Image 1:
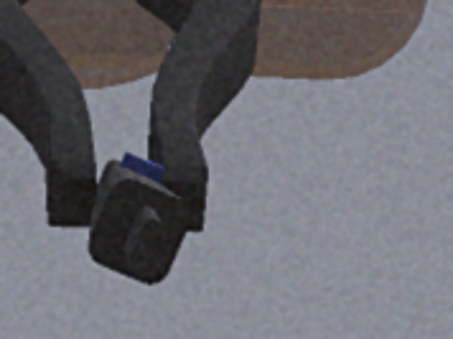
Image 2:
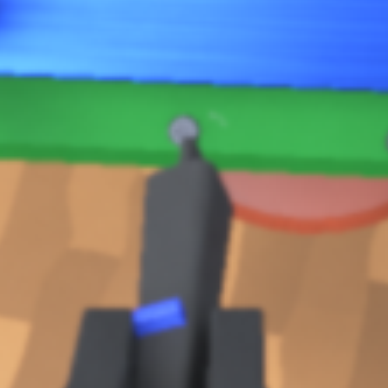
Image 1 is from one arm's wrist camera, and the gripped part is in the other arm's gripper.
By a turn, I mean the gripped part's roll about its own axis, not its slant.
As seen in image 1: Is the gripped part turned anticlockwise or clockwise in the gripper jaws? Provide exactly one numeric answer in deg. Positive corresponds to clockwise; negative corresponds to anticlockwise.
21

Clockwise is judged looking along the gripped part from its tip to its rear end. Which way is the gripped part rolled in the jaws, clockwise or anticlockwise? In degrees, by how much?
21 deg clockwise
